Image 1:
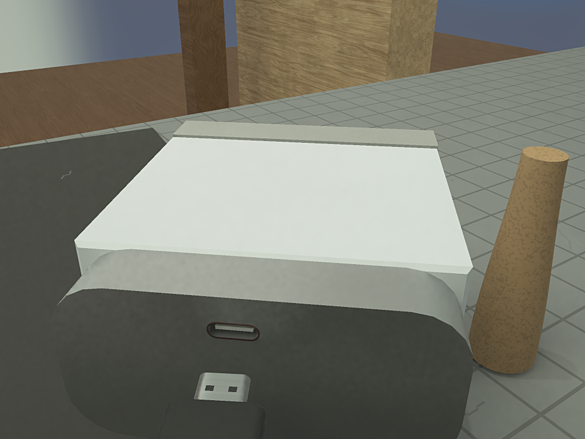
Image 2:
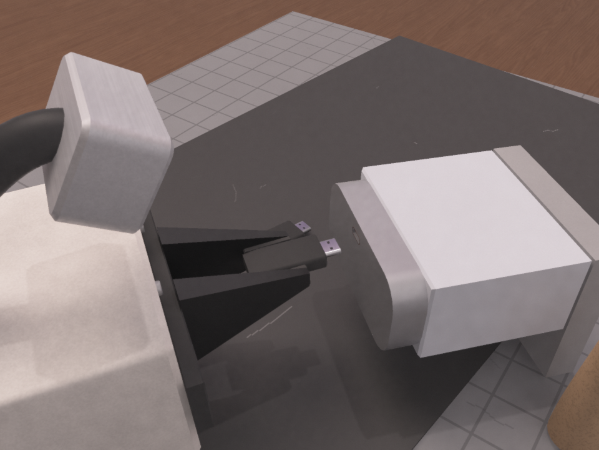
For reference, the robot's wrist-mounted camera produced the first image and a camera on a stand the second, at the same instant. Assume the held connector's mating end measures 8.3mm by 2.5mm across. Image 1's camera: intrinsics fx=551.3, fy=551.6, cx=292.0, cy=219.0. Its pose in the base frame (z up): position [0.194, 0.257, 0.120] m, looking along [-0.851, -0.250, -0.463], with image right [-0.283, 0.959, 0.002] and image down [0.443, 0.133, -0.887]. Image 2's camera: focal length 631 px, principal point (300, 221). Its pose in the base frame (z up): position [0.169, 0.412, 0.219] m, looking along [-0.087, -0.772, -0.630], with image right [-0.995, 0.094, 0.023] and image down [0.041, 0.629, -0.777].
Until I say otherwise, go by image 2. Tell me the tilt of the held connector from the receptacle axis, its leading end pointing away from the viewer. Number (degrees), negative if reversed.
-1
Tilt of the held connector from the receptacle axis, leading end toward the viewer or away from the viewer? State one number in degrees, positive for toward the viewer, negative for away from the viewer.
1
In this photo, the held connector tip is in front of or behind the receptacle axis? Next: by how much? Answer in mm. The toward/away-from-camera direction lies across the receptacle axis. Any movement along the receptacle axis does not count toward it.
2.3 mm behind
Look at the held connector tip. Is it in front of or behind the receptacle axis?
behind
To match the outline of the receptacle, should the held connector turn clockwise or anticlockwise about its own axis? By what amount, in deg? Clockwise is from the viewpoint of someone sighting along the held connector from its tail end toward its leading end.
0°
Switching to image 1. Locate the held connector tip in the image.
(225, 377)
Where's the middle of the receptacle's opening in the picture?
(233, 331)
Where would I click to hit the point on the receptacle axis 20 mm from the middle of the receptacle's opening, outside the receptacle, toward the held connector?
(201, 423)
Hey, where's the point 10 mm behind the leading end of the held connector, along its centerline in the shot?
(213, 430)
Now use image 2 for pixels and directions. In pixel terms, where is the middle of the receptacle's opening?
(356, 235)
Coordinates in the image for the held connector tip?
(338, 245)
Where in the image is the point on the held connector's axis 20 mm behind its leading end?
(289, 258)
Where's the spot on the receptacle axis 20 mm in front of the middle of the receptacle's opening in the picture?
(306, 243)
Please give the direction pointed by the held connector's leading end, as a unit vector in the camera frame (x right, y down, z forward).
[0.95, -0.24, 0.19]
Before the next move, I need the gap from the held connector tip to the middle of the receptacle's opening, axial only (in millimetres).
7.3
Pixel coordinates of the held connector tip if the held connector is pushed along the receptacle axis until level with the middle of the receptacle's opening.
(355, 242)
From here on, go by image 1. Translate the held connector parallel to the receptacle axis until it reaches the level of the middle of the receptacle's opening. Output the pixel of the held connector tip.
(235, 347)
